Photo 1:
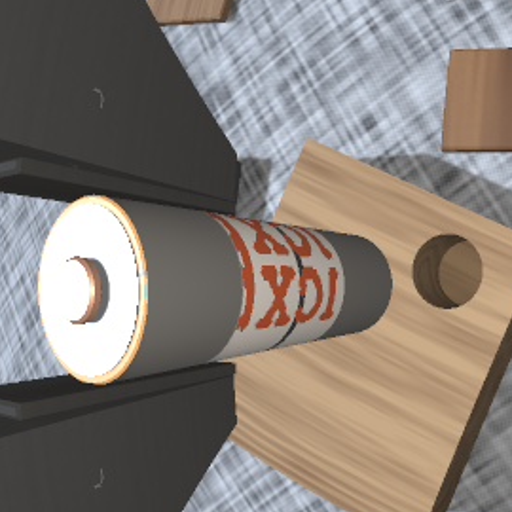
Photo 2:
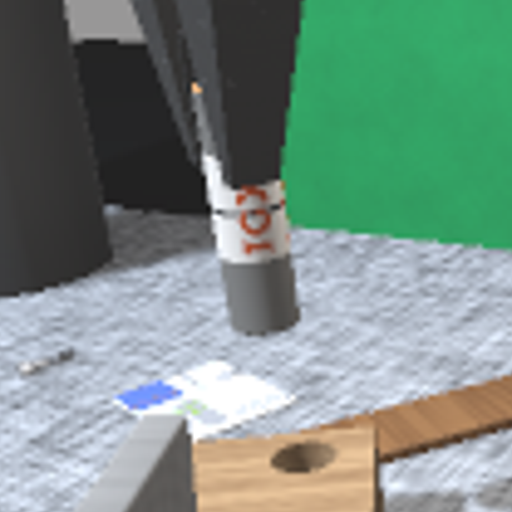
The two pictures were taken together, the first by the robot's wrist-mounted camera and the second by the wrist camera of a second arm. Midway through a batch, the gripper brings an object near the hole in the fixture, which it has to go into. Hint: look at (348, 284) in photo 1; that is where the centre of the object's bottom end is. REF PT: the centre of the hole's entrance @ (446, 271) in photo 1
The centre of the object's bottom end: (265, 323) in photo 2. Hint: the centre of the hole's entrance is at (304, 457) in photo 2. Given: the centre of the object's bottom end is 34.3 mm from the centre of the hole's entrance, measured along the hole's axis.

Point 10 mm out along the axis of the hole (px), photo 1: (430, 269)
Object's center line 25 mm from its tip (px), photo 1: (253, 286)
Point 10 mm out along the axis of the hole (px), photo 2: (298, 417)
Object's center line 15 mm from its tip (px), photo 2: (255, 255)
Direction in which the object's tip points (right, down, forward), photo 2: [0.04, 0.89, 0.44]
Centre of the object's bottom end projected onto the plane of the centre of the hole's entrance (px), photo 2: (287, 468)
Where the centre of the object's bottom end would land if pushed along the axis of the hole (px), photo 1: (423, 285)
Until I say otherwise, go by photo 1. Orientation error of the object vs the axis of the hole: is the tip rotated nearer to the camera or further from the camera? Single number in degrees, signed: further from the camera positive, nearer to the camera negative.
0
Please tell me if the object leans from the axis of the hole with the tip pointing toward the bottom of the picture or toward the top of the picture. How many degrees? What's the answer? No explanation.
1° up
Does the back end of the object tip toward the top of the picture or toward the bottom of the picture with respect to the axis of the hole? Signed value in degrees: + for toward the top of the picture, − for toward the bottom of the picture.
-1
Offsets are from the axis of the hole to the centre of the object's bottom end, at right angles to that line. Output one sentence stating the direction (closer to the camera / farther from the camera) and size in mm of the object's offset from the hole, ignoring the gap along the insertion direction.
The object is 4.7 mm farther from the camera.
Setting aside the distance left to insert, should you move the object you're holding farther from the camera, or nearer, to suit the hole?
Nearer
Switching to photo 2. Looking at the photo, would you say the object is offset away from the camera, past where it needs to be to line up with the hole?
No
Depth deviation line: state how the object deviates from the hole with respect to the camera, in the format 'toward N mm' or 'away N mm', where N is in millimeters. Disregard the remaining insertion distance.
toward 4.0 mm
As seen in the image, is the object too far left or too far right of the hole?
Too far left
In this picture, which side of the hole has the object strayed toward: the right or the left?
It has strayed toward the left.
